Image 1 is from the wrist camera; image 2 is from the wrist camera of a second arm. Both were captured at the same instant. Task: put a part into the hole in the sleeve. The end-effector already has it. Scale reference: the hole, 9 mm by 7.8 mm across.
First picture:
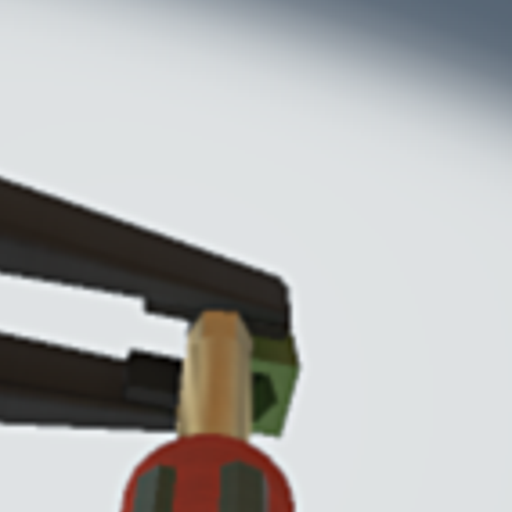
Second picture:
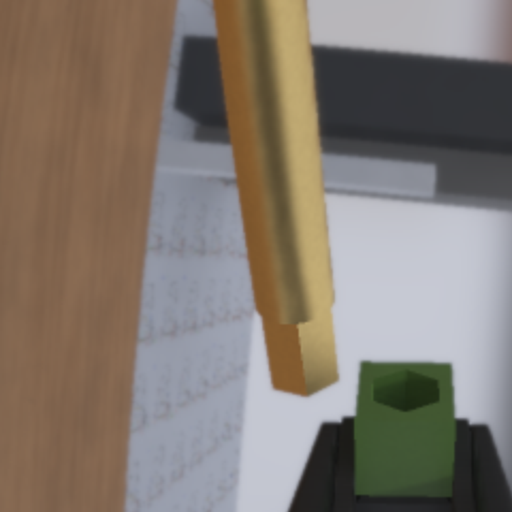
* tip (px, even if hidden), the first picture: (219, 336)
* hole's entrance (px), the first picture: (246, 396)
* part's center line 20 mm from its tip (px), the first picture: (215, 399)
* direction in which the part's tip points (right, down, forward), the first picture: [0.07, -0.41, 0.91]
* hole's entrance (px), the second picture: (405, 390)
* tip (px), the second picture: (304, 377)
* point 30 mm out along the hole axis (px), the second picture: (409, 148)
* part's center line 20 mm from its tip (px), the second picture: (284, 216)
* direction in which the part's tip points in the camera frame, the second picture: [0.05, 0.88, 0.48]
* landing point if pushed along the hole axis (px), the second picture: (306, 420)
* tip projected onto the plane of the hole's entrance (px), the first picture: (217, 317)

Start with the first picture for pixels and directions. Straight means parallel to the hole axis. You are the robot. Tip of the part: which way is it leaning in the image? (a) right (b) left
a

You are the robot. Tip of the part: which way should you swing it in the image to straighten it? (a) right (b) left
b

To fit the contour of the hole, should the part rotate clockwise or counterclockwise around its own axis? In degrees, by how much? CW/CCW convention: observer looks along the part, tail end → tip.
clockwise, 9.6°

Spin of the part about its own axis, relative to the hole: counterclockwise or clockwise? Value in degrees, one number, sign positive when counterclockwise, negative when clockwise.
+9.6

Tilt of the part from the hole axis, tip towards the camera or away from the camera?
away

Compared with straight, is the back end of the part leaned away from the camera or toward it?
Toward the camera

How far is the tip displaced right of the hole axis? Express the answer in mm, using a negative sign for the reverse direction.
-2.6

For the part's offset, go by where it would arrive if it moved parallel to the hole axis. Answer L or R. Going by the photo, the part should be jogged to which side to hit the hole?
R

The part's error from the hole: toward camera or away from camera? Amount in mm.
Toward camera, 12.6 mm.
